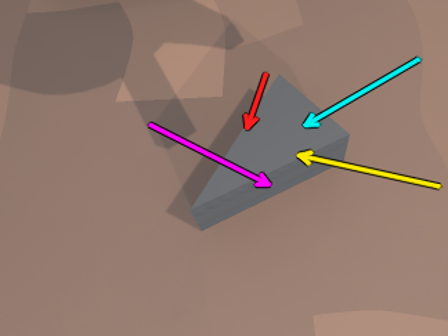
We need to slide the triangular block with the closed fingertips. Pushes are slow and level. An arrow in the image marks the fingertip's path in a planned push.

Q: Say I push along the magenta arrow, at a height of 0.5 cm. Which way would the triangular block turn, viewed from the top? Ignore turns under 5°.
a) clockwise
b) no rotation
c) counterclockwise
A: c
